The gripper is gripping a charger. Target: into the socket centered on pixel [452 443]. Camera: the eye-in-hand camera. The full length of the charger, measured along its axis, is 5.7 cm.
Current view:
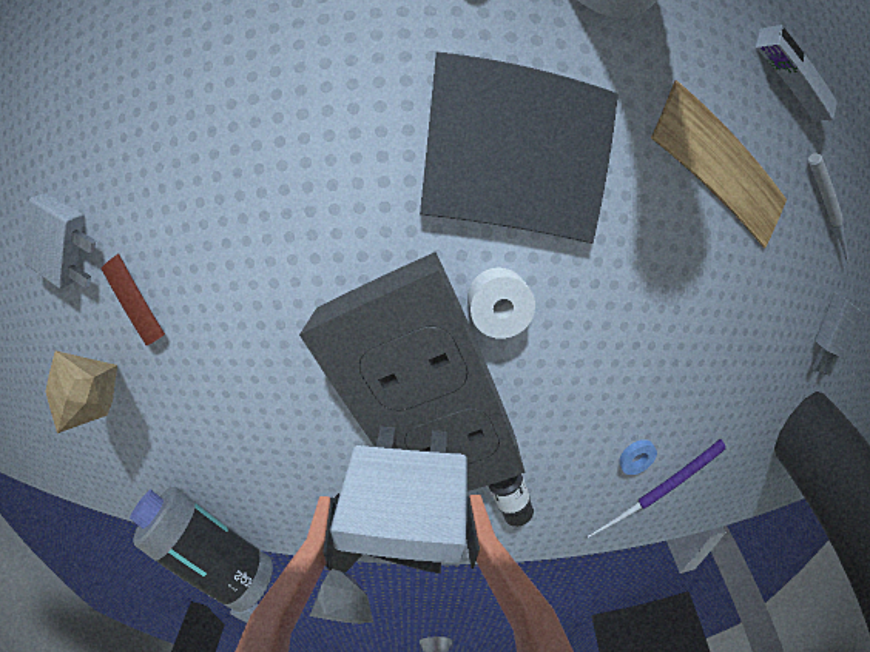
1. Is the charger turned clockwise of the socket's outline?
Yes.

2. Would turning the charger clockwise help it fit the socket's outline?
No.

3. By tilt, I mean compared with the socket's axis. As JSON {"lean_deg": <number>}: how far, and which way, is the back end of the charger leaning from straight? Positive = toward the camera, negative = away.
{"lean_deg": -4}

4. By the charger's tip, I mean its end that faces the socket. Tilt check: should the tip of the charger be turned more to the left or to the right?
left

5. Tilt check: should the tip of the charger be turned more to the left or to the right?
left

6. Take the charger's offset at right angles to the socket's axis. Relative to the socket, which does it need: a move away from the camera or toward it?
away

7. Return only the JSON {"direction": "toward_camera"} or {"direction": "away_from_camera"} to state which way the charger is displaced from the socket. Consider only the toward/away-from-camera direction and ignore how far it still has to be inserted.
{"direction": "toward_camera"}

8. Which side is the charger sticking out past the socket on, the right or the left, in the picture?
left

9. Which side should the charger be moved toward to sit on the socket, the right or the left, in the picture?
right

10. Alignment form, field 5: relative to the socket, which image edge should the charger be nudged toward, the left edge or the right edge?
Right edge
